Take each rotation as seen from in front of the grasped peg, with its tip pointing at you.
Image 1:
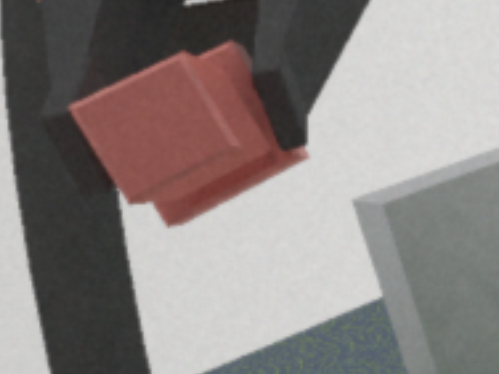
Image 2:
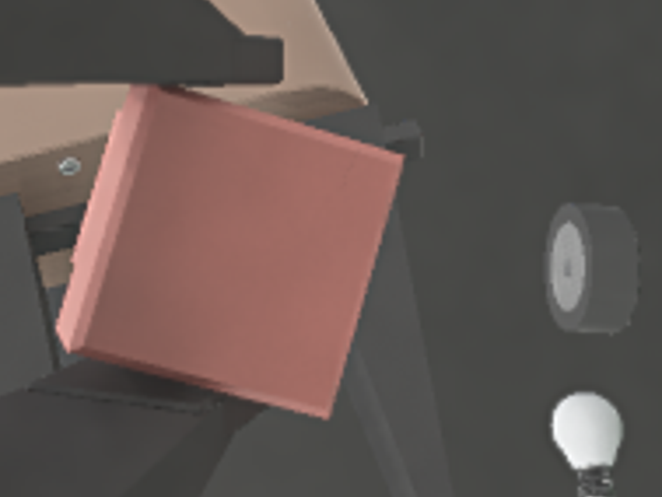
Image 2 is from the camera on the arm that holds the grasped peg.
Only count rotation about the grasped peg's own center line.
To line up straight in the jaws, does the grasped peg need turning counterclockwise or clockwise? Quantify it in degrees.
16° clockwise
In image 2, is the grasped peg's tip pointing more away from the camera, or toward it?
Away
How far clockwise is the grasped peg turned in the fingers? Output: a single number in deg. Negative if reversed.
-16
